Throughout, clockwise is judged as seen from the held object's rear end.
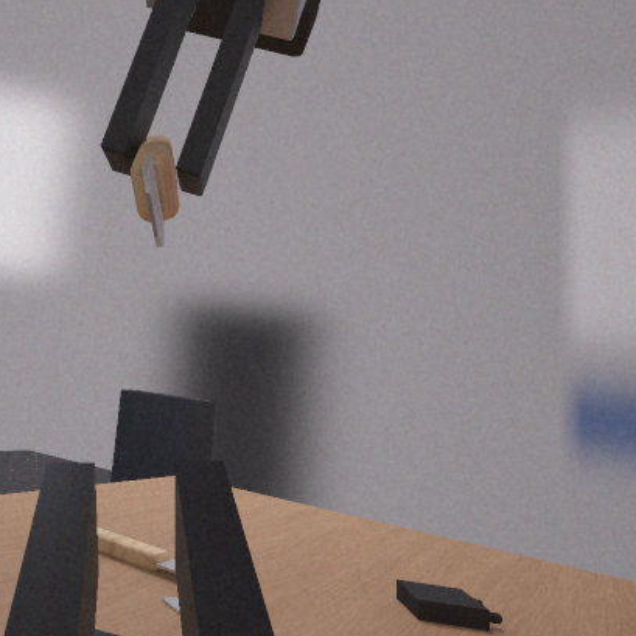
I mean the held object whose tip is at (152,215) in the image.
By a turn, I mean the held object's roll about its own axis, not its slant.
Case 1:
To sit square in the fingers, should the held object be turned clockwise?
No
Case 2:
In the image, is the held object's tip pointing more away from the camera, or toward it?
Toward
